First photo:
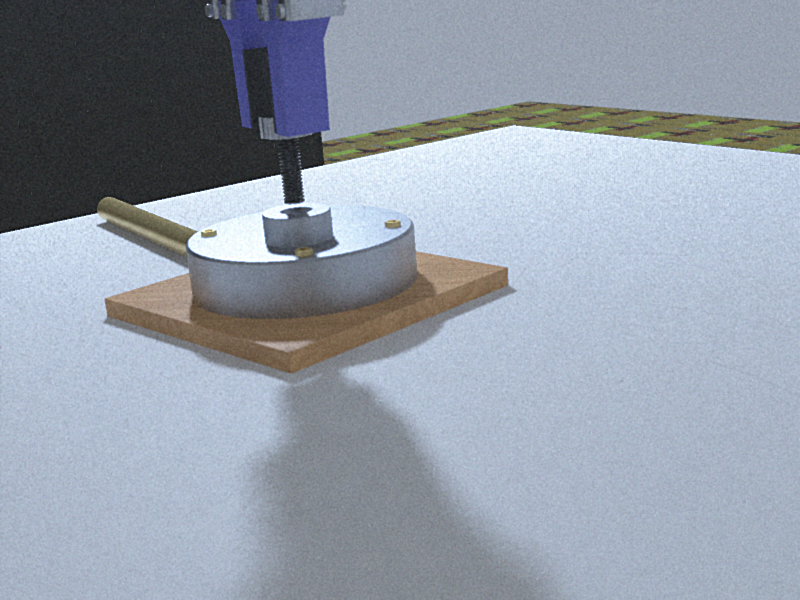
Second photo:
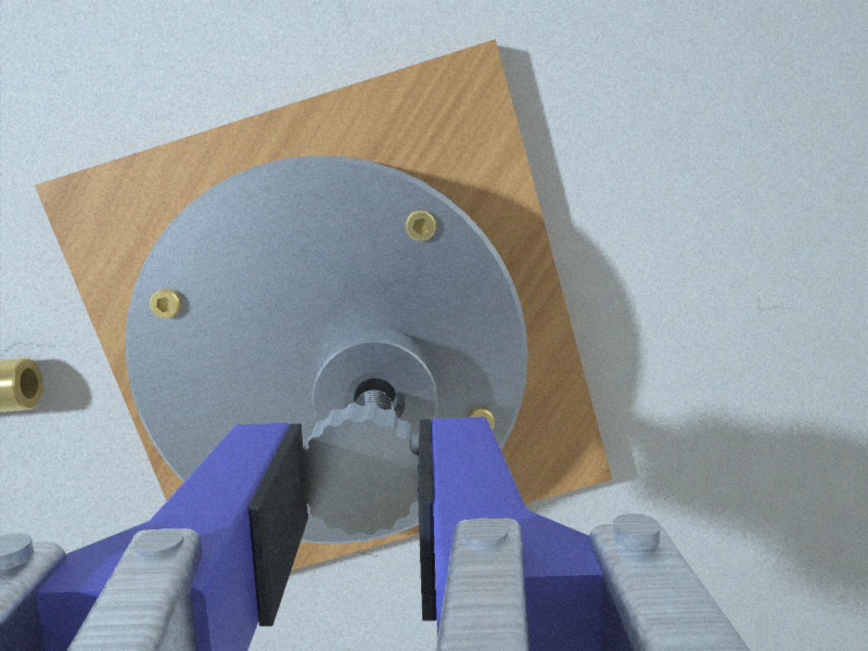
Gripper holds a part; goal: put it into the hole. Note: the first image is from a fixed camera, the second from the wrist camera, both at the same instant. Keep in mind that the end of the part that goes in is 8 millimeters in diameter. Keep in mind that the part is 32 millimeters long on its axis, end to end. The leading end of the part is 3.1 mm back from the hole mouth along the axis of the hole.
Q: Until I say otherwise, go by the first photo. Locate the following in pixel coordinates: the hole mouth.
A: [296, 210]

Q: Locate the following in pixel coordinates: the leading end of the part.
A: [294, 202]

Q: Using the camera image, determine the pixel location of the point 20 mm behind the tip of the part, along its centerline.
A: [288, 147]

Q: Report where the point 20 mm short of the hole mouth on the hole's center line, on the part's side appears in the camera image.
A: [290, 156]

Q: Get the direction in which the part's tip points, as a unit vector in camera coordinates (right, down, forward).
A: [0.07, 0.95, 0.30]

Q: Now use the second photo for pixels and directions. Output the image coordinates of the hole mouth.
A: [374, 401]

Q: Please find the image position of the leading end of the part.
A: [373, 408]

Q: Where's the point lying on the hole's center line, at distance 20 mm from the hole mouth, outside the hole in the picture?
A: [367, 438]

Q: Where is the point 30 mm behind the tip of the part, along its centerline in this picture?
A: [360, 472]

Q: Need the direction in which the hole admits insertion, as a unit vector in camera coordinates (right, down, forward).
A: [-0.01, -0.22, 0.98]

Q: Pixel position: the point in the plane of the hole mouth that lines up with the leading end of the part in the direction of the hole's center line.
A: [374, 403]

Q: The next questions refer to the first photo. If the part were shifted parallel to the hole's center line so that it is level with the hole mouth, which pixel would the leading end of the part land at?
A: [295, 210]

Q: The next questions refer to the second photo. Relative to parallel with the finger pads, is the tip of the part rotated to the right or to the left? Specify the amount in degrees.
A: 0°
